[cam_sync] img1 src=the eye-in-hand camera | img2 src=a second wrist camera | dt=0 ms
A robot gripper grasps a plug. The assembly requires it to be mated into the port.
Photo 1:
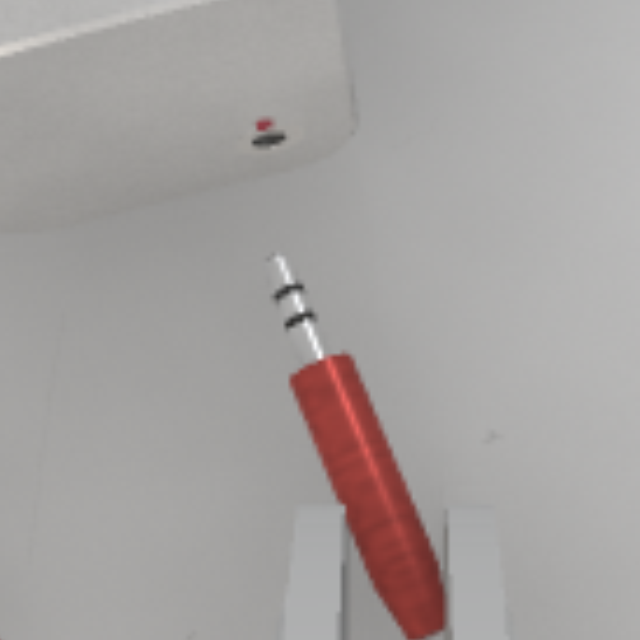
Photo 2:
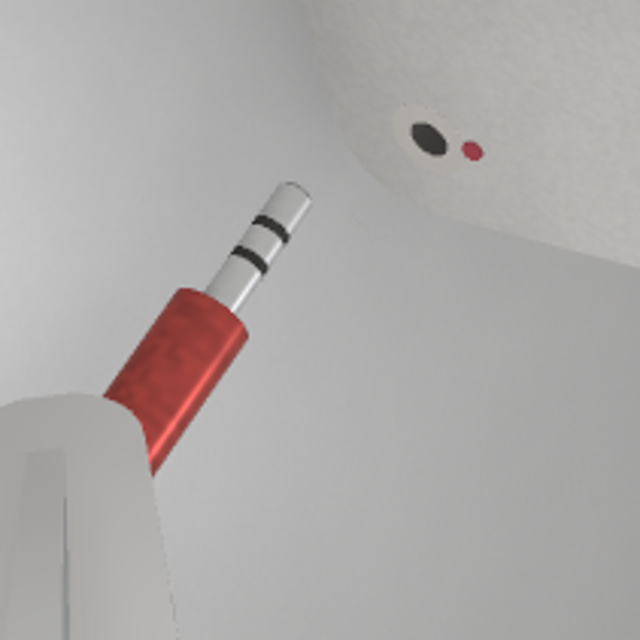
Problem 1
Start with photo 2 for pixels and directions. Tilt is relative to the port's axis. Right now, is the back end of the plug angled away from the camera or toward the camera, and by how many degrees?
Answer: Away from the camera, 7 degrees
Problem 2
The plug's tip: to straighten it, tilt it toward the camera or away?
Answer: Away, by 7°.
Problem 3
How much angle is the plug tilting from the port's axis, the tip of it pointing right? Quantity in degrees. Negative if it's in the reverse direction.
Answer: -6
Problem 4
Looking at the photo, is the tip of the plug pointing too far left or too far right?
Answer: It's pointing too far left.
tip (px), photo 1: (274,257)
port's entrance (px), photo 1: (269,139)
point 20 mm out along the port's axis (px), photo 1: (307,306)
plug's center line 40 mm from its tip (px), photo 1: (411,587)
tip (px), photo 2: (298,191)
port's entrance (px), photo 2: (429,139)
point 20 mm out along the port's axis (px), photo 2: (299,288)
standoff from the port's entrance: 11.9 mm
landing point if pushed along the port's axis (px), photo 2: (374,105)
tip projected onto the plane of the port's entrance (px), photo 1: (252,162)
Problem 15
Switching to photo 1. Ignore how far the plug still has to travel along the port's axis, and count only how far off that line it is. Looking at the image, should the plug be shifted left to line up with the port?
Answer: No
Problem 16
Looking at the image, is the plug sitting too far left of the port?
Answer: Yes
